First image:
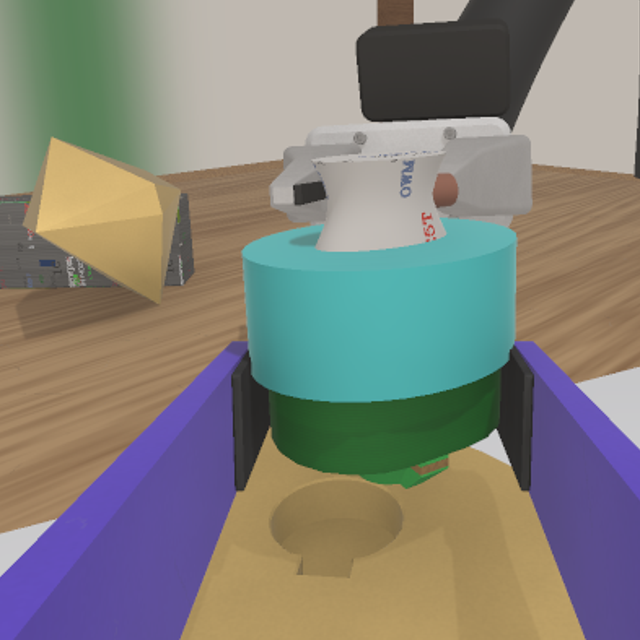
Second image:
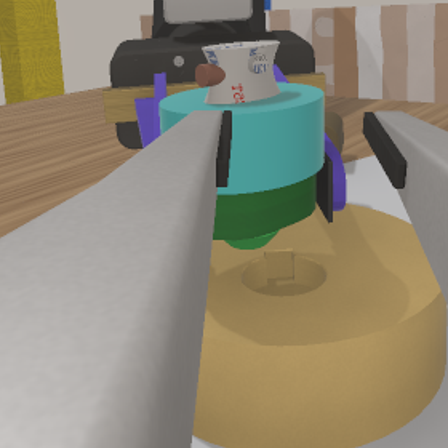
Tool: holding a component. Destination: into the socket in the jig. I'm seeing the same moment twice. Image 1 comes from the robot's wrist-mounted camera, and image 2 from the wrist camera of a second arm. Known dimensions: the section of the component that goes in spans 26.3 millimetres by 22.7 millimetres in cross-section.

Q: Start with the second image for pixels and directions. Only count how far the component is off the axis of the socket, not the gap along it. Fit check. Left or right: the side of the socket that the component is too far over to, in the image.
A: Left

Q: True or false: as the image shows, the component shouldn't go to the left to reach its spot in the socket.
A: True

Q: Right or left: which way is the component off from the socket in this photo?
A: It's off to the left.

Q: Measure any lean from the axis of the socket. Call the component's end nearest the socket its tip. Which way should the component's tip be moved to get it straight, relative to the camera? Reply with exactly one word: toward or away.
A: toward

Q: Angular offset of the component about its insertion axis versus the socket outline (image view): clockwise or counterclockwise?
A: counterclockwise

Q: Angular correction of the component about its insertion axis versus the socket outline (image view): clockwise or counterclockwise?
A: clockwise
